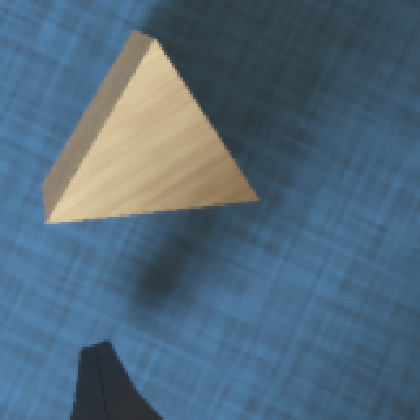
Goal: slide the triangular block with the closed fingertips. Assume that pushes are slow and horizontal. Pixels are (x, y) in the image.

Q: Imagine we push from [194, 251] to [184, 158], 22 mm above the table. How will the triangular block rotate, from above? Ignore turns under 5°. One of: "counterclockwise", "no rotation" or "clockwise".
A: counterclockwise

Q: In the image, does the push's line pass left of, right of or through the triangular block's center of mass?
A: Right of it

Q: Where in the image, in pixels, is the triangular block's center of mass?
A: [142, 139]

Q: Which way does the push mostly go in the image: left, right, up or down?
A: up
